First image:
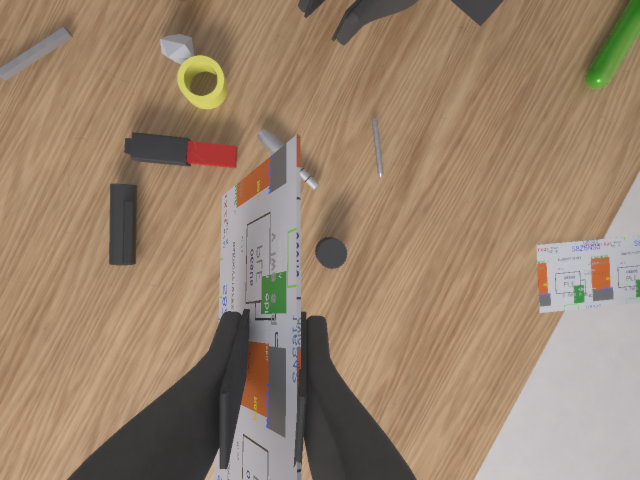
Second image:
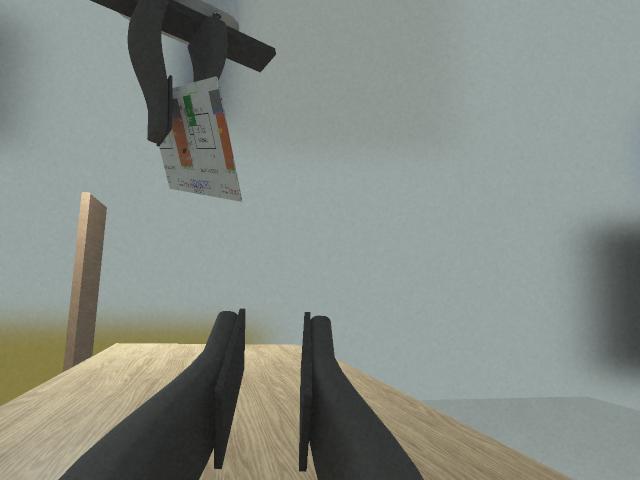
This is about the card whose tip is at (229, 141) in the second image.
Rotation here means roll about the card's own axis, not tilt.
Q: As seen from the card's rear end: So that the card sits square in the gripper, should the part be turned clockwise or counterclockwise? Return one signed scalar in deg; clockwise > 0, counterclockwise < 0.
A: -25.3

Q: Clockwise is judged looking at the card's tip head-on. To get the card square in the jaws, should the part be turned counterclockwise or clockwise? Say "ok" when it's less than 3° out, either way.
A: Clockwise
